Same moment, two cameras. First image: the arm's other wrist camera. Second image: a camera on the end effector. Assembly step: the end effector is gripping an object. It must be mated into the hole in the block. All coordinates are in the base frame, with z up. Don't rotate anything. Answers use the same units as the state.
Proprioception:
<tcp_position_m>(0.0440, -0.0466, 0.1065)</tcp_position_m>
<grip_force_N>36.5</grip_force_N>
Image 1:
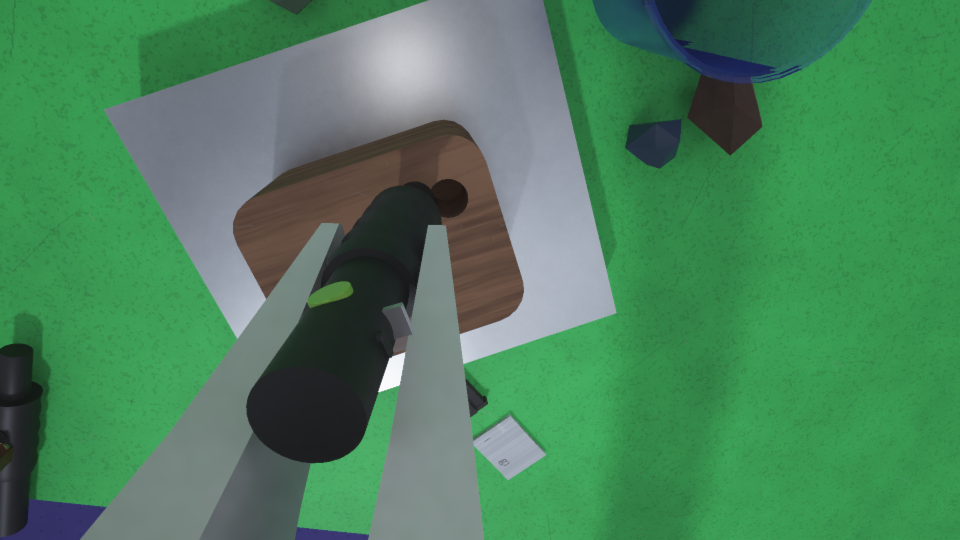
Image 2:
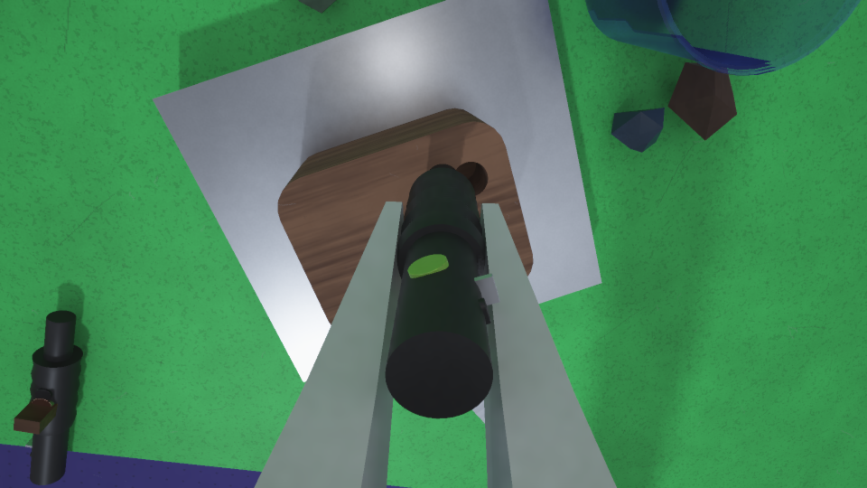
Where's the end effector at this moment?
(0.0440, -0.0466, 0.1065)
